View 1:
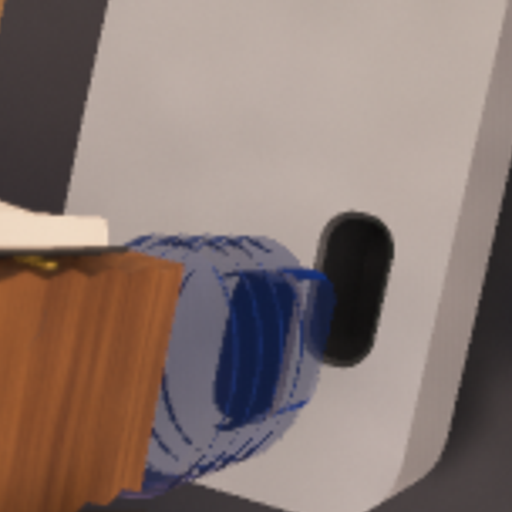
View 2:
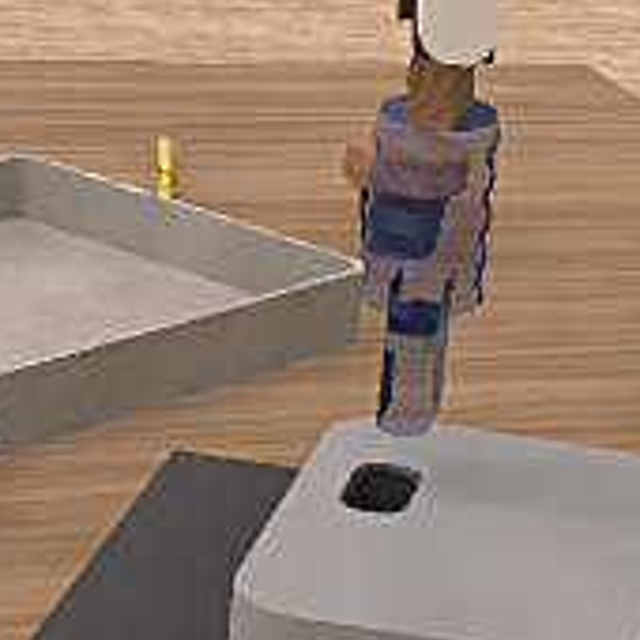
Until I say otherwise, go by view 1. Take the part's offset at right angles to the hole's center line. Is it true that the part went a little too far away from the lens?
Yes
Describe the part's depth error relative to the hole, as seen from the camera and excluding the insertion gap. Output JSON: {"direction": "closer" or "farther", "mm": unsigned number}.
{"direction": "farther", "mm": 5}
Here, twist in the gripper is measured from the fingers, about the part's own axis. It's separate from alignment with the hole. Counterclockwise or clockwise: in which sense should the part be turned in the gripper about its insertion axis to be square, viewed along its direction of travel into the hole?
Counterclockwise
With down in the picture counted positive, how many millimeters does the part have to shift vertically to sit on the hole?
-6 mm
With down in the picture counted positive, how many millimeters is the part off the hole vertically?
6 mm
